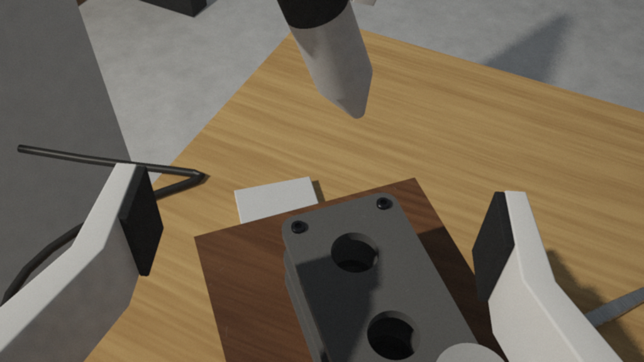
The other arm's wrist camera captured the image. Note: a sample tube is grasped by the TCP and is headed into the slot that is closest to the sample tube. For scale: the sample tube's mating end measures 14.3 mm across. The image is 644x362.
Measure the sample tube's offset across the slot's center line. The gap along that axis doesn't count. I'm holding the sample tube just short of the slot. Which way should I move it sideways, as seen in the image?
Right.
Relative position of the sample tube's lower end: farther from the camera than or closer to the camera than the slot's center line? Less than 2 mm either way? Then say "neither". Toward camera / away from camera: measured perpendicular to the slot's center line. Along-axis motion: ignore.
farther
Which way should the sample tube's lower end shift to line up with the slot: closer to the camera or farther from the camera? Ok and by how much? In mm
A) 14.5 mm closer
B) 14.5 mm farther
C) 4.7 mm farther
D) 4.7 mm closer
D
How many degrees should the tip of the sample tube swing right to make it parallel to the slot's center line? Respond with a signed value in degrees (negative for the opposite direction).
-19
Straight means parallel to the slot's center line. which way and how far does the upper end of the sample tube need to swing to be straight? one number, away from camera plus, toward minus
+4°
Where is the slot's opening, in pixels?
(354, 252)
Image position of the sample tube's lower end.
(358, 113)
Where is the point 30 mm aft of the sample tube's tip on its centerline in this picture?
(321, 20)
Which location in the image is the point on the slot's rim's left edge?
(330, 249)
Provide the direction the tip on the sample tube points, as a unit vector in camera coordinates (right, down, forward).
[0.31, 0.59, 0.74]
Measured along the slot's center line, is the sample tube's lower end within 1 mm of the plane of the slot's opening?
no
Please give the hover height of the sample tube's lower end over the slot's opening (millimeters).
56.5 mm
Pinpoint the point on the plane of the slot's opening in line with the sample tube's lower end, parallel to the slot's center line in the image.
(347, 239)
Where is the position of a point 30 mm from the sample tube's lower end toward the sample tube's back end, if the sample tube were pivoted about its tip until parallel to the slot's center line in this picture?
(367, 11)
